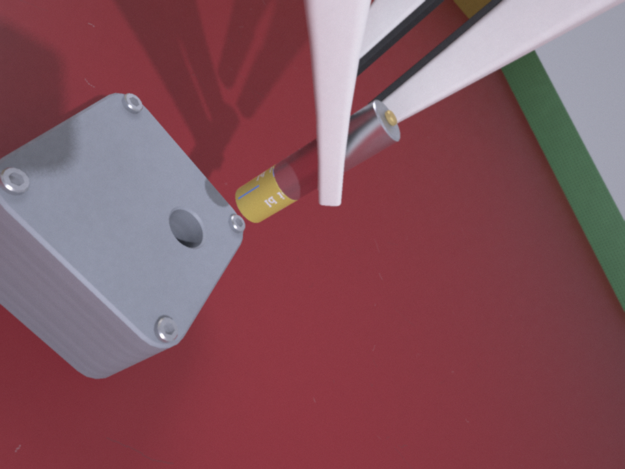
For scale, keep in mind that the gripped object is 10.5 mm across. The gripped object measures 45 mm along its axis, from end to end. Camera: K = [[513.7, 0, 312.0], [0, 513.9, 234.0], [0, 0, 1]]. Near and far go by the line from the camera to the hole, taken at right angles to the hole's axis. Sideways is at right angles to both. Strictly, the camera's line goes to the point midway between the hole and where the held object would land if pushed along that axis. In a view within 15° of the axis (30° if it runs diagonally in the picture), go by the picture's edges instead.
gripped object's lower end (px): (248, 205)
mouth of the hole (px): (188, 227)
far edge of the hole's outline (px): (199, 220)
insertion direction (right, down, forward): [-0.77, 0.41, 0.49]
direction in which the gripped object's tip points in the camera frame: [-0.77, 0.41, 0.49]
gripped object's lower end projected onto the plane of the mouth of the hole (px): (194, 239)
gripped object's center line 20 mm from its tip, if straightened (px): (306, 170)
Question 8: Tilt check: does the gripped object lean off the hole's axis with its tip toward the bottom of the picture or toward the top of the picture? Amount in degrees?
0°
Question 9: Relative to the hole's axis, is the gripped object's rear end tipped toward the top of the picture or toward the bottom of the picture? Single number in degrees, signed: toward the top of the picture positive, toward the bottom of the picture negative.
0
